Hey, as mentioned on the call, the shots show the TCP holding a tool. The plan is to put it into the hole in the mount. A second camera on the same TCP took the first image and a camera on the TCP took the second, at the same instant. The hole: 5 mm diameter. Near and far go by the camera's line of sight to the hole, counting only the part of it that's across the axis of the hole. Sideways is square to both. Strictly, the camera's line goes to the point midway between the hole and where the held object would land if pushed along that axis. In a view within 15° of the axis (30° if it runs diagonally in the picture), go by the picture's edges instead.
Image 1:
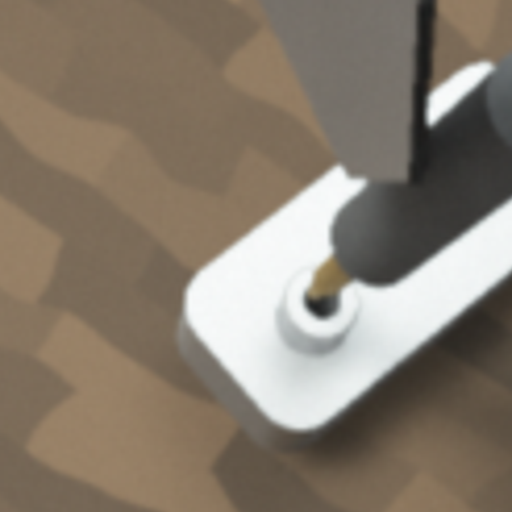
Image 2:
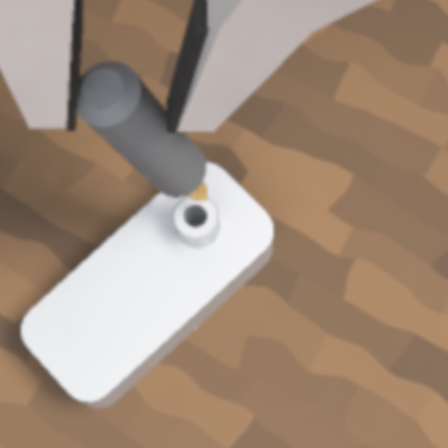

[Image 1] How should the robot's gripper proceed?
Tilt the tool's tail end 10° left and 5° closer to the camera, pivoting on its tip. Shift the tool 1.6 mm right and 2.3 mm farther from the camera. Then slide it straight in.
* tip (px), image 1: [310, 294]
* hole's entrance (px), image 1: [322, 300]
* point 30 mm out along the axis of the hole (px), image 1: [366, 218]
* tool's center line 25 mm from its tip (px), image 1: [391, 227]
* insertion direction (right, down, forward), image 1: [-0.21, 0.17, 0.96]
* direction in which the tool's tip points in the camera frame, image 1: [-0.40, 0.16, 0.90]
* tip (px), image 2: [205, 199]
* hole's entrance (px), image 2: [195, 216]
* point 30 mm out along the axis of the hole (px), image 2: [185, 170]
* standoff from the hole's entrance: 6.8 mm
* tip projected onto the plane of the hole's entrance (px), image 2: [207, 208]
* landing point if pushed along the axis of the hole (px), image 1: [302, 310]
